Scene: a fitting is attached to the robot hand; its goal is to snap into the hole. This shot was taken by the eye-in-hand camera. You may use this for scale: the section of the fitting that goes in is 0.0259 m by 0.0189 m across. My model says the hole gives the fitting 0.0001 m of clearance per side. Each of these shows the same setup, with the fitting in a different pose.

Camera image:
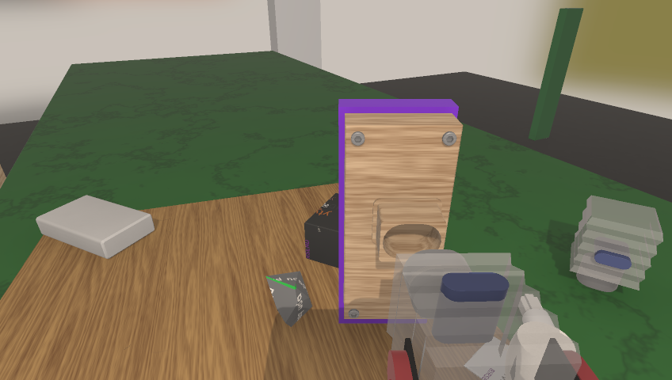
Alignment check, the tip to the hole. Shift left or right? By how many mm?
Left, 5.6 mm
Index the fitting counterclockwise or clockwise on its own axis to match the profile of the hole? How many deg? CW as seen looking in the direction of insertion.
Counterclockwise, 2°
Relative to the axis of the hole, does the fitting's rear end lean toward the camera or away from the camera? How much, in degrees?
Away, 1°
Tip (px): (433, 267)
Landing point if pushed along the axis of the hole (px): (425, 241)

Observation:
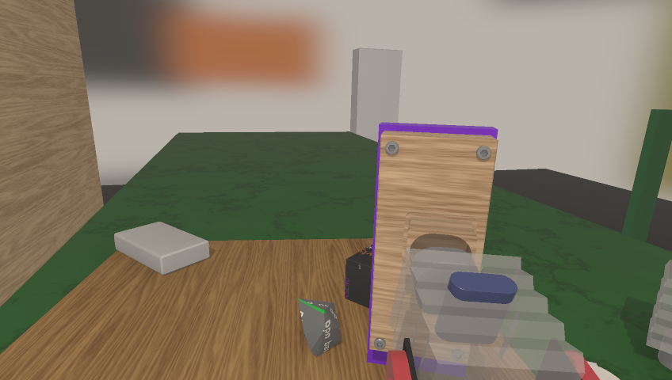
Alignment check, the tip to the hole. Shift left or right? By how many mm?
0.0 mm
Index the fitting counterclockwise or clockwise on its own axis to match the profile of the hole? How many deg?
Counterclockwise, 5°
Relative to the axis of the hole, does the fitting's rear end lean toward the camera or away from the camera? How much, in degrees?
Away, 16°
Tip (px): (441, 265)
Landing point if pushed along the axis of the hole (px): (440, 255)

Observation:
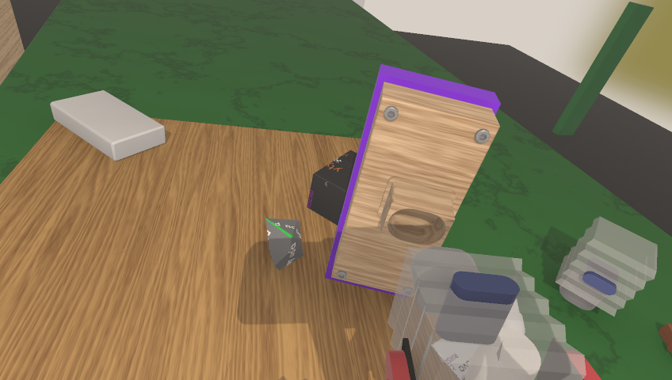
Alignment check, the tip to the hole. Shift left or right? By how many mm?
Left, 9.1 mm
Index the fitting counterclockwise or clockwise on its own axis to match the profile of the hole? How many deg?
Clockwise, 4°
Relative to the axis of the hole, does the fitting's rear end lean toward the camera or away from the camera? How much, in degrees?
Toward, 4°
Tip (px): (441, 265)
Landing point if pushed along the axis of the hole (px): (437, 230)
